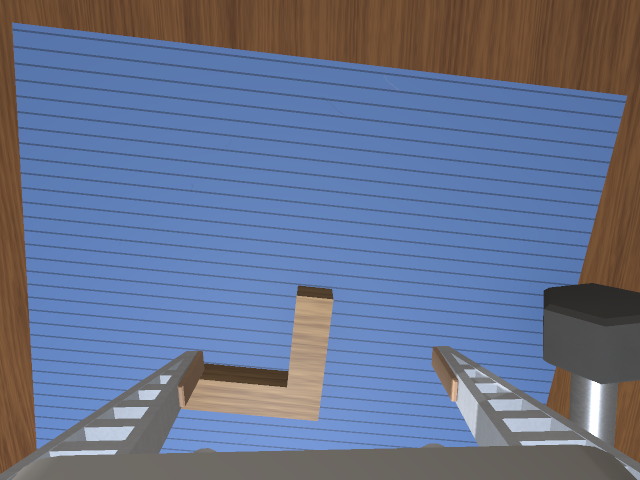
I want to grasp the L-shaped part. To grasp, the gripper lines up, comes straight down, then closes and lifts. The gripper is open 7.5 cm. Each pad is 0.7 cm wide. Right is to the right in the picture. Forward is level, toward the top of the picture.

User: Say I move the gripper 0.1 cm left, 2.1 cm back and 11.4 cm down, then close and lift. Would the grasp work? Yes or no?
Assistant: Yes

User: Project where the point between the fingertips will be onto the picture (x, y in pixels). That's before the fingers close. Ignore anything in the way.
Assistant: (314, 295)

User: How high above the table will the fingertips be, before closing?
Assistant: 1.1 cm

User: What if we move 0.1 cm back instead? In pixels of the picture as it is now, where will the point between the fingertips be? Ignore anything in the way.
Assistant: (317, 361)

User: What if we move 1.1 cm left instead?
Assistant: (283, 358)

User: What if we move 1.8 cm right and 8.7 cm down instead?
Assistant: (349, 276)
